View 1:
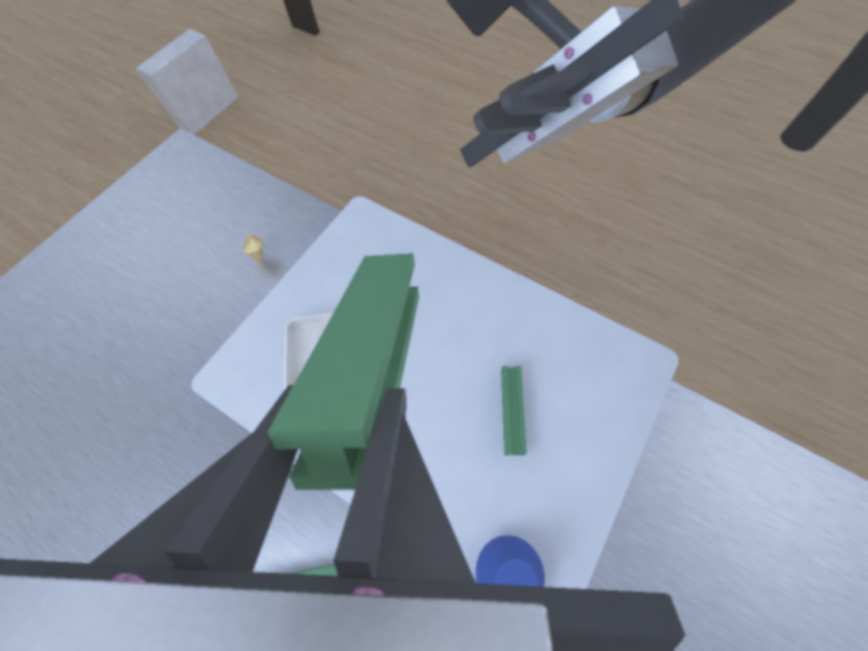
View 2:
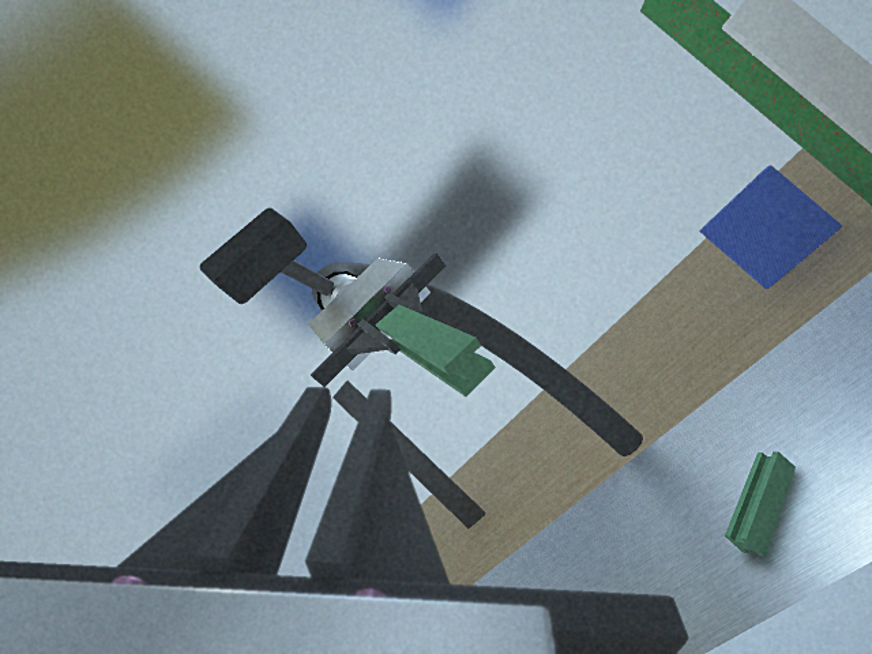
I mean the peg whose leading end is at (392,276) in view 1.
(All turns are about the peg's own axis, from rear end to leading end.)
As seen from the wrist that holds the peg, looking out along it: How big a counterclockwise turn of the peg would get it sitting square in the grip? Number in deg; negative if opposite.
-5

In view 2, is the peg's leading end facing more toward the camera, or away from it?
Toward
